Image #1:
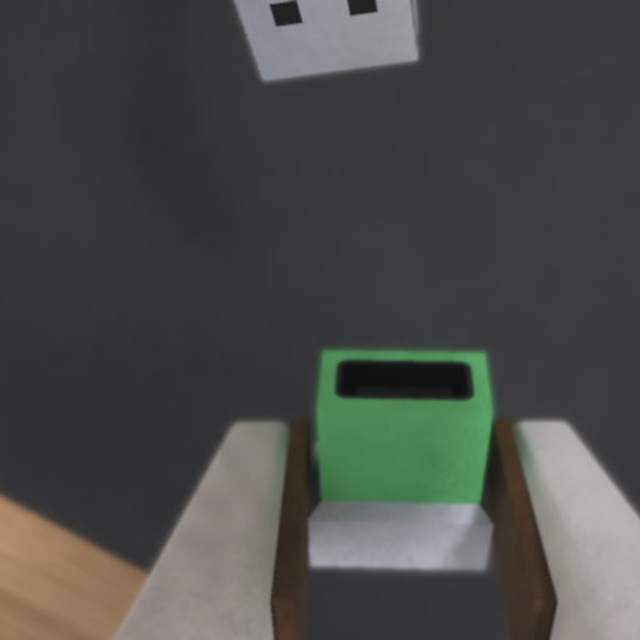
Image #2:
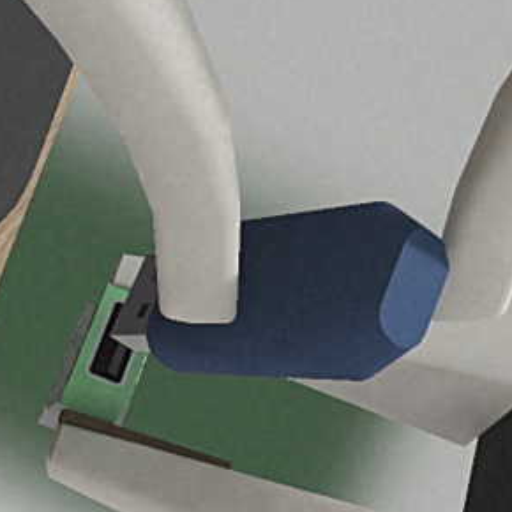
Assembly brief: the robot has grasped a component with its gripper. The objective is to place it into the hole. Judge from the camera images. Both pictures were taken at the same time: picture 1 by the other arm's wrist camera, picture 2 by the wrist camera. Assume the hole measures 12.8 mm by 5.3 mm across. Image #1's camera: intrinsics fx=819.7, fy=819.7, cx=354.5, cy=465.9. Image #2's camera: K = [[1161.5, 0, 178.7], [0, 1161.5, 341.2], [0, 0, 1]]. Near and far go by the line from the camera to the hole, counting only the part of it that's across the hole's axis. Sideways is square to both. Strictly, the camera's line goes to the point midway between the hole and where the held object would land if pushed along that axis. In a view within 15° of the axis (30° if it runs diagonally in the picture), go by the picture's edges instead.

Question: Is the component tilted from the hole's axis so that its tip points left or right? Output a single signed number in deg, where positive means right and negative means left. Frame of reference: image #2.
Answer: -26
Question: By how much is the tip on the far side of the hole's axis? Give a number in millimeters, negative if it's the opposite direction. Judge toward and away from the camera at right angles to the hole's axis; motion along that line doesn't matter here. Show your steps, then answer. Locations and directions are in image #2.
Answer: Image #2: tip at (140, 302), hole at (117, 342)
Image #1: tip at (339, 51), hole at (404, 379)
Let g be the gap along the axis, d the offset away from image #2's camera, and s the offset to the right in image #2
s ≈ -0.1 mm
In image #2 it looks 5.9 mm out along the axis: 0.37 g + 0.93 d = 5.9
In image #1 it looks 24.6 mm out along the axis: 0.79 g - 0.07 d - 0.61 s = 24.6
Solving: g = 30.5 mm, d = -5.8 mm
=> -5.8
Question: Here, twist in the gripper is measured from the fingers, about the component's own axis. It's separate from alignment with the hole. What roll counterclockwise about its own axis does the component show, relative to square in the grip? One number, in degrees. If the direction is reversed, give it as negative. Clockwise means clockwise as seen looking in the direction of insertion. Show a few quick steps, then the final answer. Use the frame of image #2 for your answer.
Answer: Across its tip, its midline runs from (121, 343) to (159, 261)
Square in the fingers, that would run from (140, 349) to (140, 255)
So it's rolled about 28° clockwise
=> -28
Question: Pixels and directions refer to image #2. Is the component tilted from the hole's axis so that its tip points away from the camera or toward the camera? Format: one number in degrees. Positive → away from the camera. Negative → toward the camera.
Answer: 6
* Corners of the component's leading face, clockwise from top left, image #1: (264, 39), (418, 17), (419, 63), (261, 84)
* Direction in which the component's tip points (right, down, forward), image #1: [0.17, 0.35, 0.92]
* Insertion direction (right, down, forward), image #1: [0.01, 0.72, 0.70]
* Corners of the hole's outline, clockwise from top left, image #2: (116, 300), (147, 313), (119, 385), (87, 372)
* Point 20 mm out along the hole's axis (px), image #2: (145, 295)
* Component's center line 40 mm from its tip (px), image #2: (352, 291)
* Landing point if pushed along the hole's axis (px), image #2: (99, 373)
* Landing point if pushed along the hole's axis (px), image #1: (346, 372)
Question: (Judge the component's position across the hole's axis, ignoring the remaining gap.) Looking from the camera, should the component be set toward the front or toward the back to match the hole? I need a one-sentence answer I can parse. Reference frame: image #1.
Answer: It should be set toward the front.
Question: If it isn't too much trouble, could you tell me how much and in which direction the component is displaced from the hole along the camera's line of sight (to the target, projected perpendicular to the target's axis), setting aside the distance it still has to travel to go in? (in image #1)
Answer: 1.0 mm away from the camera
